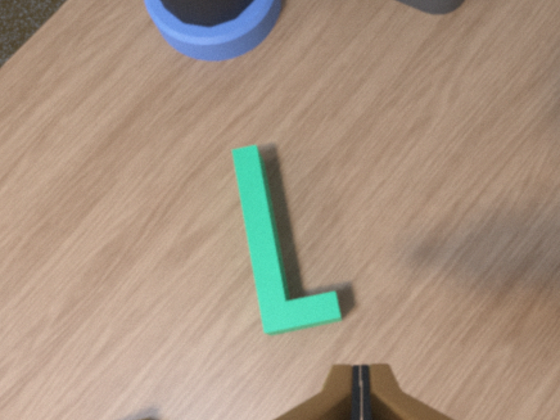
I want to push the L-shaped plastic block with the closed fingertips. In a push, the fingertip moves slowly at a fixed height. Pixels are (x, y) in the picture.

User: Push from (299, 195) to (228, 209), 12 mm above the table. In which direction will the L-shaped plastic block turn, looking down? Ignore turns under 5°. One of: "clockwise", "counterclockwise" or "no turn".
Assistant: counterclockwise
